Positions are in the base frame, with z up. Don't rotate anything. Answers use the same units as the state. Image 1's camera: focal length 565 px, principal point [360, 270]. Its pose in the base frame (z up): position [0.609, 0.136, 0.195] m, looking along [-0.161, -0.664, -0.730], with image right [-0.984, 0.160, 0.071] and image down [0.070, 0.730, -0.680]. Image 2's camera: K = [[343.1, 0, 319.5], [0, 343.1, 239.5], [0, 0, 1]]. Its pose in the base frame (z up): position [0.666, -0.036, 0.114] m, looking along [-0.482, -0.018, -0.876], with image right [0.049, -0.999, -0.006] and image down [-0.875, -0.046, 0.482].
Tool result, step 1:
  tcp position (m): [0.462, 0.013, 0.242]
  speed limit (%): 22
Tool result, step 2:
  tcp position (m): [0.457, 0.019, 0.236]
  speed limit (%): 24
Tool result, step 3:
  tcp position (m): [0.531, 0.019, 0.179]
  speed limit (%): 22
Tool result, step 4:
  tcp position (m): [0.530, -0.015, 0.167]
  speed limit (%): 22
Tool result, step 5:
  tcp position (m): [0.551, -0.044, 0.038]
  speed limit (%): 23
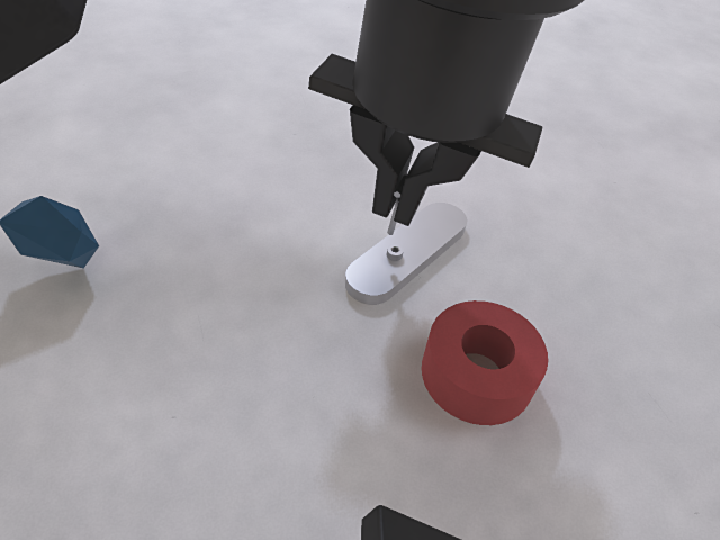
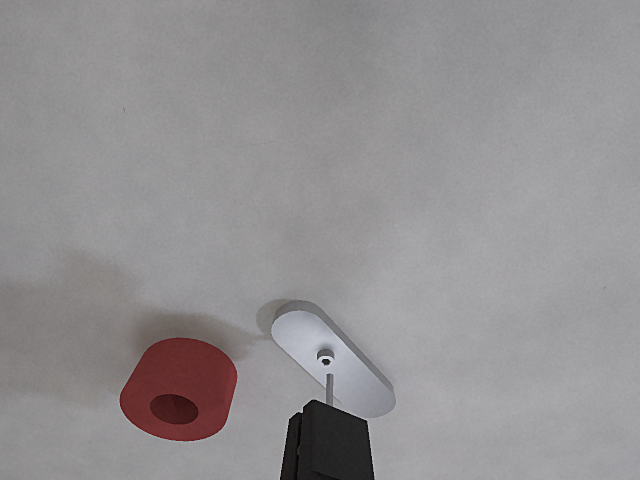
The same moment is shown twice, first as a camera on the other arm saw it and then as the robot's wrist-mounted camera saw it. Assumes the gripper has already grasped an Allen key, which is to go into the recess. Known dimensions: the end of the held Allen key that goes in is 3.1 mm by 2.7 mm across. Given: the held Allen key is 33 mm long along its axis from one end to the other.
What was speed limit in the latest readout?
23%

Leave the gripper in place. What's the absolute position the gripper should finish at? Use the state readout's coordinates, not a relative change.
[0.551, -0.044, 0.038]

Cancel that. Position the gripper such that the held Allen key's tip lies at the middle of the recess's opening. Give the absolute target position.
[0.548, -0.043, 0.029]
